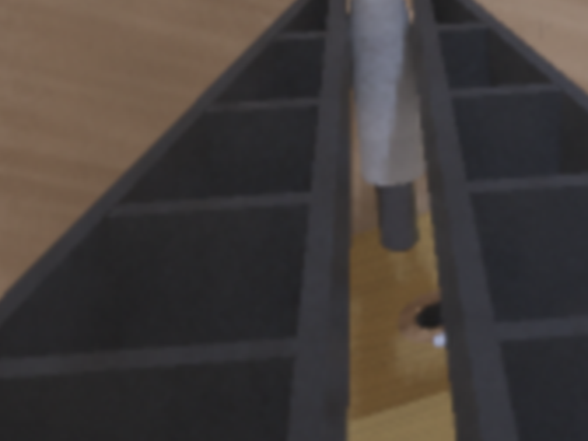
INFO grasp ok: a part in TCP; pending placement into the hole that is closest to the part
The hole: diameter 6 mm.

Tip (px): [400, 245]
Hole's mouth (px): [435, 315]
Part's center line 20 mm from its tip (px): [387, 108]
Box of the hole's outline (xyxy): [414, 301, 455, 330]
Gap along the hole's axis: 0.0135 m
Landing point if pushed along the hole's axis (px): [423, 325]
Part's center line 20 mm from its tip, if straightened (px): [363, 120]
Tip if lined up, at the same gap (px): [412, 236]
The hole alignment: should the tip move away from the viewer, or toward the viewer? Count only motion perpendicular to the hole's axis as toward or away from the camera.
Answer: Away
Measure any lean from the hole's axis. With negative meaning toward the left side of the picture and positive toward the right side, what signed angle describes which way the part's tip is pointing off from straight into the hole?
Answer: -10°
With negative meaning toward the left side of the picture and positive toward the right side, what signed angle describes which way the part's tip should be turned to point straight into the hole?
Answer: +10°
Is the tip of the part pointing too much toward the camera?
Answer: Yes
